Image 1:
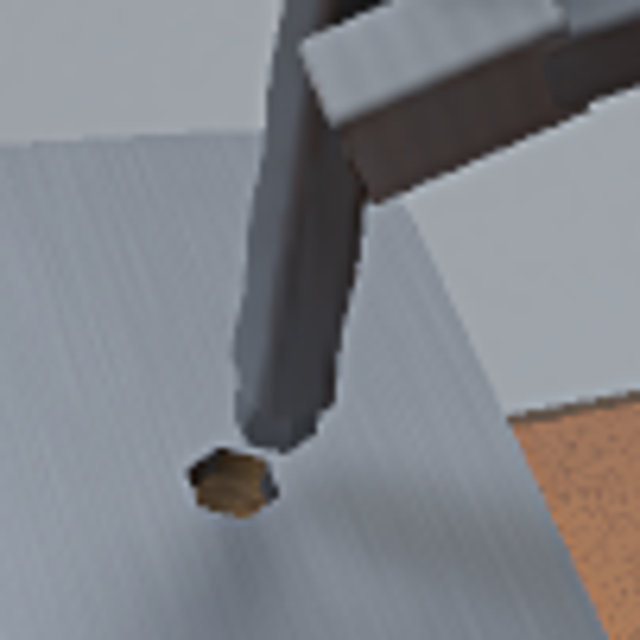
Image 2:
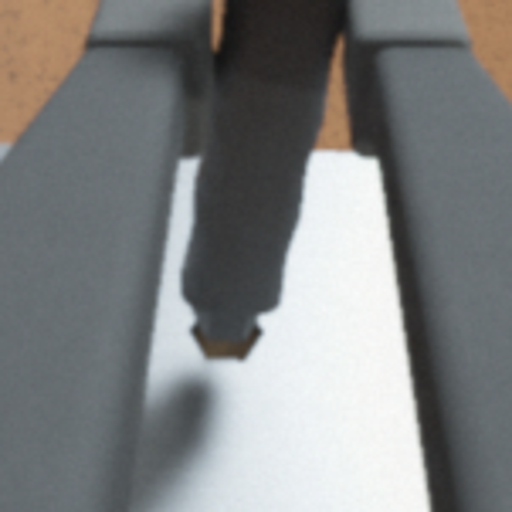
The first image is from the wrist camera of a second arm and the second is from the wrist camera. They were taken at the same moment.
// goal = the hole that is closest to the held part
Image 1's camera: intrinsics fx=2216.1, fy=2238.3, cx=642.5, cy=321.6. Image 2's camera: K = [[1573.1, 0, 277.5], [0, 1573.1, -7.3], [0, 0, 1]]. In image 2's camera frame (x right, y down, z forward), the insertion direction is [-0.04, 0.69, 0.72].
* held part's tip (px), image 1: (274, 426)
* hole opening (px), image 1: (232, 482)
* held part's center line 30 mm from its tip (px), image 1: (316, 165)
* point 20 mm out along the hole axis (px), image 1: (265, 334)
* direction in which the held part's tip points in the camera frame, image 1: [-0.22, 0.75, 0.62]
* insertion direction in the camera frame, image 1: [-0.27, 0.70, 0.67]
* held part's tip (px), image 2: (225, 315)
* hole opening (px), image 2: (226, 331)
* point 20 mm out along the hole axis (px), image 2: (230, 230)
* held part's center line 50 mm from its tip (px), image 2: (284, 2)
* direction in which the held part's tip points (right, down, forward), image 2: [-0.13, 0.70, 0.70]
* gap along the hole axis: 7.6 mm
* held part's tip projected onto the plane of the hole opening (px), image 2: (224, 352)
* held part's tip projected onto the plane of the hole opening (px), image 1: (261, 480)
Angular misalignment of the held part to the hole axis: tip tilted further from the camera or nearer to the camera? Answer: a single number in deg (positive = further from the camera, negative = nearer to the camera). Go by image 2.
-0.9
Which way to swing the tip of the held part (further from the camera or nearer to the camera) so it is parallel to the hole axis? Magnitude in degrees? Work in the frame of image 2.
further, 0.9°
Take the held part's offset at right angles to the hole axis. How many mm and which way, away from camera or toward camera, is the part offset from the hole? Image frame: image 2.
2.8 mm toward the camera.
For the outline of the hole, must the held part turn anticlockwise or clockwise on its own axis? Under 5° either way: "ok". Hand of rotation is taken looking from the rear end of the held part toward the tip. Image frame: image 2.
ok
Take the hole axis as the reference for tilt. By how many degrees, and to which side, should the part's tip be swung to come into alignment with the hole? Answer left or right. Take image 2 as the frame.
4.8 degrees, right
